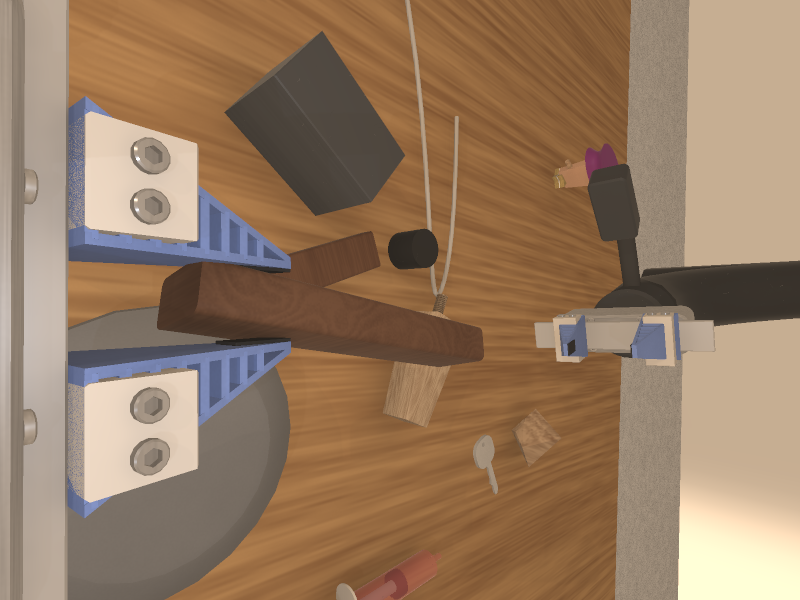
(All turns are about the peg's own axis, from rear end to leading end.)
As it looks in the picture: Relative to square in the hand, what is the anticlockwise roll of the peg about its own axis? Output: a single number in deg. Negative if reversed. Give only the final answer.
12
